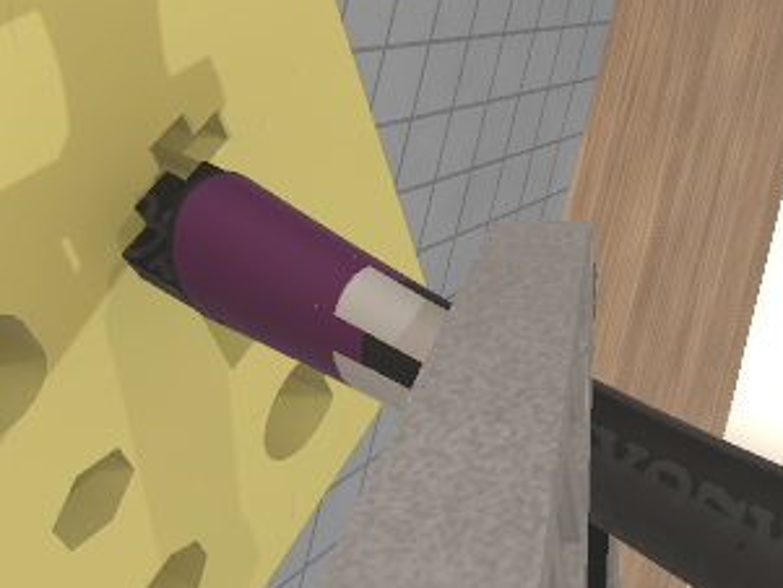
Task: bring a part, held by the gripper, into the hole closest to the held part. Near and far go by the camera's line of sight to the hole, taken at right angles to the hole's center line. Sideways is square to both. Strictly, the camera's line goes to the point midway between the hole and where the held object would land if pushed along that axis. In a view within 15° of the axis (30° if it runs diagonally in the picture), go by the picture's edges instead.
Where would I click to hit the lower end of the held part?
(170, 216)
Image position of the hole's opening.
(186, 167)
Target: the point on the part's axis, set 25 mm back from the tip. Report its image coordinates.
(380, 332)
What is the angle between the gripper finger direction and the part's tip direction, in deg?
62.2
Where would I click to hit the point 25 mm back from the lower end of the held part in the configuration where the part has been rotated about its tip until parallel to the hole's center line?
(390, 309)
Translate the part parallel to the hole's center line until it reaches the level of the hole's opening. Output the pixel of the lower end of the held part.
(149, 208)
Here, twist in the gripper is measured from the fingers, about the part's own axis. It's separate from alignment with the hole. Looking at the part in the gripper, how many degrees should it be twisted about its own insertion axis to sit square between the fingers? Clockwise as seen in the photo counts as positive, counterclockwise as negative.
12.9°
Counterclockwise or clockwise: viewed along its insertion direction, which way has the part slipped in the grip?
It has slipped counterclockwise in the grip.
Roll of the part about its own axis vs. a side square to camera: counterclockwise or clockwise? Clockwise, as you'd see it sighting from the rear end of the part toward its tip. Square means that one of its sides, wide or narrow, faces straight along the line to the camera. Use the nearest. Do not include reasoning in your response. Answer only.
clockwise
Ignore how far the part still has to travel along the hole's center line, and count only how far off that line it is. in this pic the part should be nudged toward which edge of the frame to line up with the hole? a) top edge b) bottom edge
a
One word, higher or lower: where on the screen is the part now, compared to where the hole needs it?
lower
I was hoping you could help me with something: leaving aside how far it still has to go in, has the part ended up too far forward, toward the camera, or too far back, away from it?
forward
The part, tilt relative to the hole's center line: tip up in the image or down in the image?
up
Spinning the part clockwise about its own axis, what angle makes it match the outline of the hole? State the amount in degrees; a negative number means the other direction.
+7.1
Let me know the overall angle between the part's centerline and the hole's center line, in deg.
4.8
